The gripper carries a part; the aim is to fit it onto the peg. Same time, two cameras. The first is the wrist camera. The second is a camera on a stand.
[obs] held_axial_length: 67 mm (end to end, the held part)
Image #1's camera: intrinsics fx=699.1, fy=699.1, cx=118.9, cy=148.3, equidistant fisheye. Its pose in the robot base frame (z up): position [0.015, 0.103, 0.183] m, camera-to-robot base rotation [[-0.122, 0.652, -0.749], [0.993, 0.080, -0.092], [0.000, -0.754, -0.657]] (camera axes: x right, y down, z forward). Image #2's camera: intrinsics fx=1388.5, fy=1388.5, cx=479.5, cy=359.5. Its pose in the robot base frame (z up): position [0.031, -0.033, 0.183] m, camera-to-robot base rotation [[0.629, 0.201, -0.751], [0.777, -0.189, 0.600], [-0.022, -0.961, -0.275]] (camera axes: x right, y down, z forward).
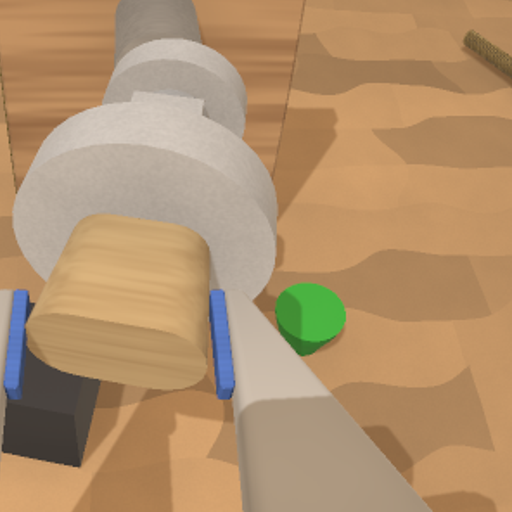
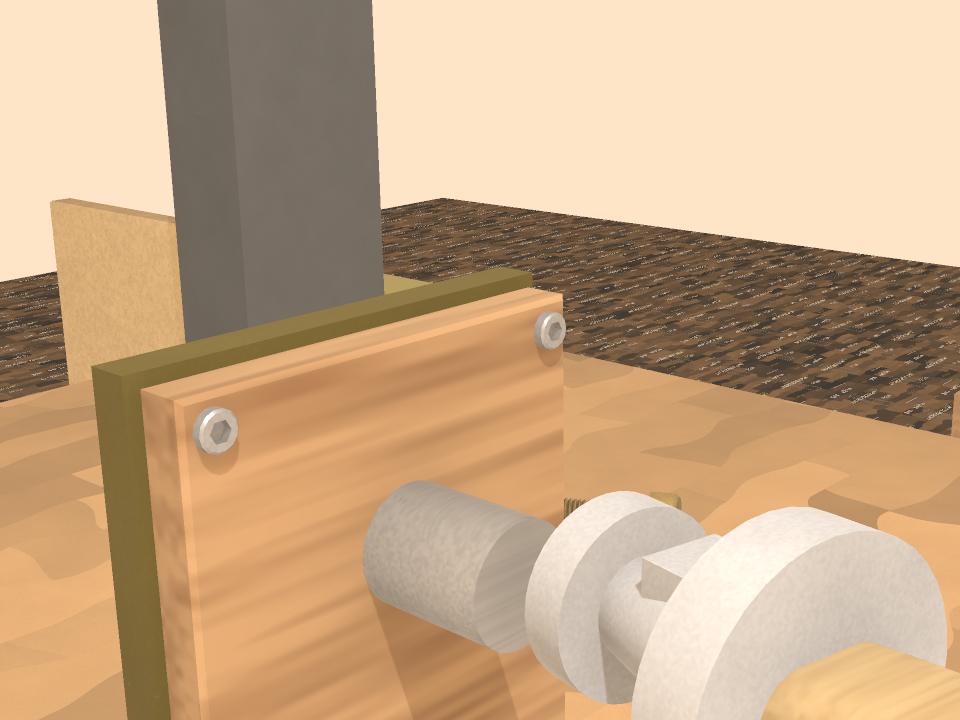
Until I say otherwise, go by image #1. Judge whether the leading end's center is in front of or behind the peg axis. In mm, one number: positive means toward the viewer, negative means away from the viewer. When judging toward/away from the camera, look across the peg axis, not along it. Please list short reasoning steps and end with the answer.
Image #1: leading end at (177, 97), peg at (160, 72)
Image #2: leading end at (605, 587), peg at (521, 585)
Let g be the gap along the axis, d the offset away from image #1's camera, and s the offset to the right in image #1
s ≈ 3.4 mm
In image #1 it looks 5.9 mm out along the axis: 0.57 g + 0.82 d - 0.01 s = 5.9
In image #2 it looks -4.3 mm across the axis (down is positive): 0.77 d - 0.64 s = -4.3
Solving: g = 14.4 mm, d = -2.8 mm
Answer: 2.8
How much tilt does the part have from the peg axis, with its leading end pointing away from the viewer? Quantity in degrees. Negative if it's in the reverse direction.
2
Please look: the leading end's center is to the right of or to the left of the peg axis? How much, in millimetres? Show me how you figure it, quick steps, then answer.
Leading end at (177, 97), peg at (160, 72)
Gap along the axis ≈ 14.3 mm
Pushed straight on, it lands at (173, 61)
Its miss has a component of 14.6 px to the right
Scale that way ≈ 4.22 px/mm
Offset = 14.6 / 4.22 = 3.5 mm
Answer: right, 3.5 mm
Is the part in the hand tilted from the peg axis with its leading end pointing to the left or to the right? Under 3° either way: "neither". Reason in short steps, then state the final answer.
Leading end at (177, 97)
50 mm back along its center line: (134, 272)
If it were straight, that would be at (196, 278)
The difference has a component of 61.0 px to the left
At about 5.99 px/mm, that's 61.0 / 5.99 = 10.2 mm
Its back end leans asin(10.2 / 50) = 12° that way, so its leading end points to the right
Answer: right
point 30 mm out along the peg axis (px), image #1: (166, 155)
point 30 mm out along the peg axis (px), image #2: (676, 645)
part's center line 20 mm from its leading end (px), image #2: (695, 635)
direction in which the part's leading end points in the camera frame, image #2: [-0.56, -0.21, 0.80]
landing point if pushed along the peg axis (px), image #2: (534, 561)
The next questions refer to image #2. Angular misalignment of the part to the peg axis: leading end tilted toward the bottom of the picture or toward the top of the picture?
up
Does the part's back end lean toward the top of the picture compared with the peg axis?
no
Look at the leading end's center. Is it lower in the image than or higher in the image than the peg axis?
higher
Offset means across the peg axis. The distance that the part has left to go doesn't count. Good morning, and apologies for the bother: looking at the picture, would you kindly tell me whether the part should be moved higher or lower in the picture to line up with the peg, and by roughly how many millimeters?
Lower, by 4.3 mm
